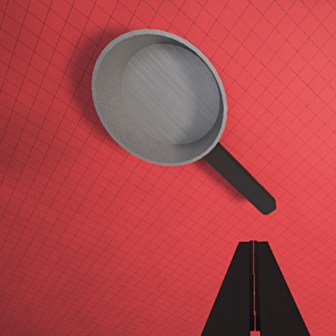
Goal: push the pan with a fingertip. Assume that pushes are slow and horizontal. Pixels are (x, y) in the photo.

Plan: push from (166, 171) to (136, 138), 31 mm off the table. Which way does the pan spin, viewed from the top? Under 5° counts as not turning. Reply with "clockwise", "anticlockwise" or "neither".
clockwise
